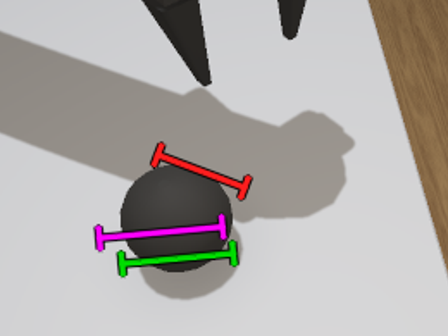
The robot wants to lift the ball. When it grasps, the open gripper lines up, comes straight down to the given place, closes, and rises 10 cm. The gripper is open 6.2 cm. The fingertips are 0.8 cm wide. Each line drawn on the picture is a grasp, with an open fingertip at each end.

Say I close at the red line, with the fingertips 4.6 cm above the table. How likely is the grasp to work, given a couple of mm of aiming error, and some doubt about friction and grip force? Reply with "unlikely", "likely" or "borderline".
unlikely
